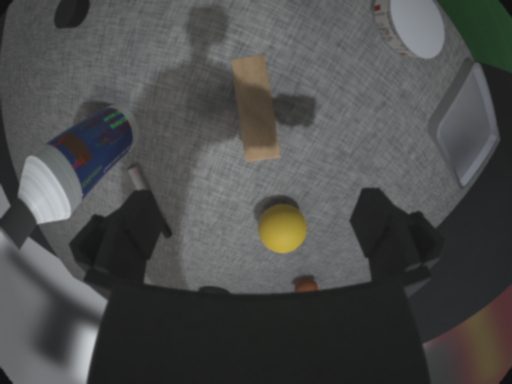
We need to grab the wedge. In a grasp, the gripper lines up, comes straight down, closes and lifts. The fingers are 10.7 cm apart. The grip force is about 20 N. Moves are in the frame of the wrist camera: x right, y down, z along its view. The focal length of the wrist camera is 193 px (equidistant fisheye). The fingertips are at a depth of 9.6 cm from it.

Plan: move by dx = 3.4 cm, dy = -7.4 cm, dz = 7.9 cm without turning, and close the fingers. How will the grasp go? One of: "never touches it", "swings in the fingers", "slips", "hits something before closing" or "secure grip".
secure grip

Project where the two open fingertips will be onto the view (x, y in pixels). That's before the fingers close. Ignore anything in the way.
(235, 122) and (342, 125)

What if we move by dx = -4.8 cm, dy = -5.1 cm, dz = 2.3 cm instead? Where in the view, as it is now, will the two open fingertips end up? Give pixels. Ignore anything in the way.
(124, 135) and (265, 123)

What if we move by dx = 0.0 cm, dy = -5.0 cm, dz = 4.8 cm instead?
(189, 140) and (323, 138)

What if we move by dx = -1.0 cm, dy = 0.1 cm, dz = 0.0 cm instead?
(144, 208) and (339, 207)

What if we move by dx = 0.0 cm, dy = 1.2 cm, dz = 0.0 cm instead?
(159, 228) and (354, 226)

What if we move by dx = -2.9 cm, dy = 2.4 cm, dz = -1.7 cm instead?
(104, 251) and (312, 263)

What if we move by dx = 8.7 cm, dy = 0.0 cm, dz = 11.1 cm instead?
(287, 199) and (371, 197)

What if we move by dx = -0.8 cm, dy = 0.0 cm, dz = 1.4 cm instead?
(158, 205) and (331, 203)
